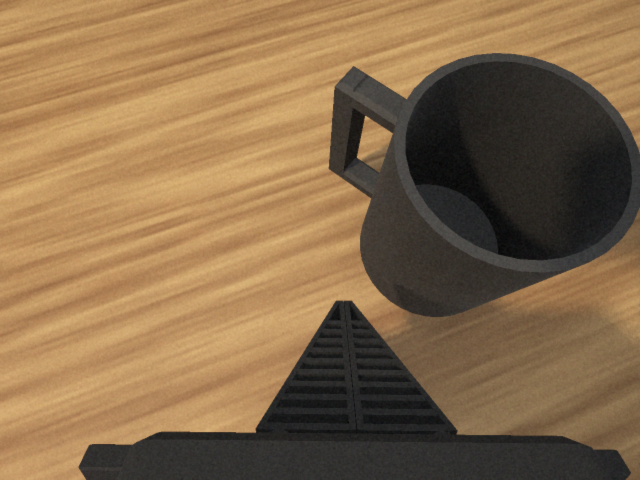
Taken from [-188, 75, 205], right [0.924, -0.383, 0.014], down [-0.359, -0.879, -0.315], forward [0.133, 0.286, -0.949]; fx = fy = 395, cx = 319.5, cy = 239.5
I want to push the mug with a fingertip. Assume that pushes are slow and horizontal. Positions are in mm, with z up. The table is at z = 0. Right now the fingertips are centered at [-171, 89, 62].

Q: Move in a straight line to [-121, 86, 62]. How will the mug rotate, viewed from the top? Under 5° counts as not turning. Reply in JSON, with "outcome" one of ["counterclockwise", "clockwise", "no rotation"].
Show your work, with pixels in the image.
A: The push goes from [342, 315] to [468, 270].
In the image, it goes mostly right.
The center of mass is at [444, 209]. Projected to the push's height, it's at [460, 190].
The push's line passes below the center of mass.
Pushing right, below the center of mass, turns it counterclockwise.
Answer: {"outcome": "counterclockwise"}

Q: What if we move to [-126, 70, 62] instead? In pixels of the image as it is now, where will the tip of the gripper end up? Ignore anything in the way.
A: [478, 316]

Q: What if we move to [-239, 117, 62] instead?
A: [137, 314]
